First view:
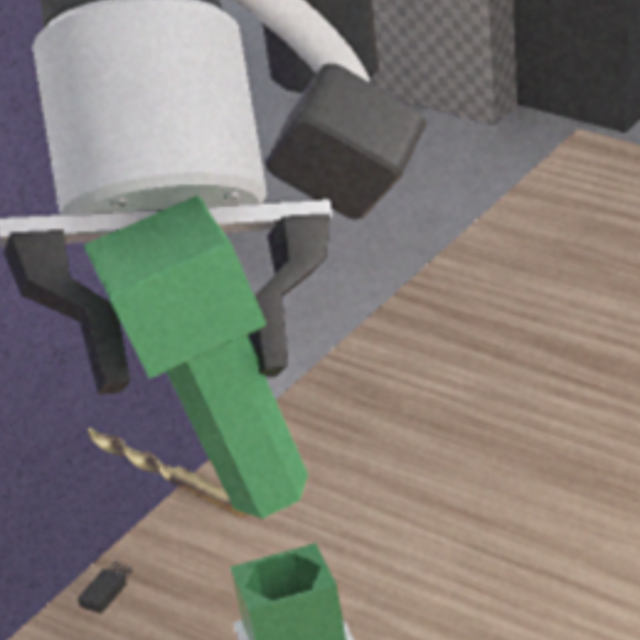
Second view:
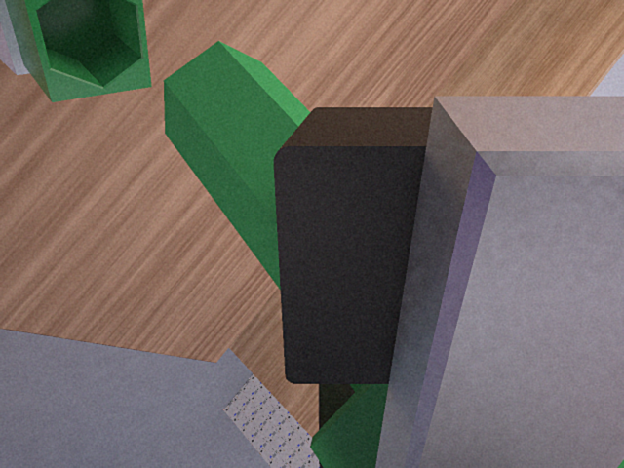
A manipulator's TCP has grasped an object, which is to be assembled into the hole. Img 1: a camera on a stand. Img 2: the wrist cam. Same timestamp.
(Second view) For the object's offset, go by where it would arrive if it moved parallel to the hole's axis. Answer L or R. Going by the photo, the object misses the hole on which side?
R
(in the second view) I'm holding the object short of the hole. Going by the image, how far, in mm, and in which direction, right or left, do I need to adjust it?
10.4 mm, left
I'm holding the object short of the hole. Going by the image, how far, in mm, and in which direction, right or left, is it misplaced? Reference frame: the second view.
10.4 mm, right
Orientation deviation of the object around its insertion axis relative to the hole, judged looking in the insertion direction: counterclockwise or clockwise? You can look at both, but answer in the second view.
counterclockwise
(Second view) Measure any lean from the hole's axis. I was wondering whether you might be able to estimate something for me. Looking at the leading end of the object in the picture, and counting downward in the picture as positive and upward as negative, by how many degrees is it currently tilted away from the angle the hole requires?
-11.4°
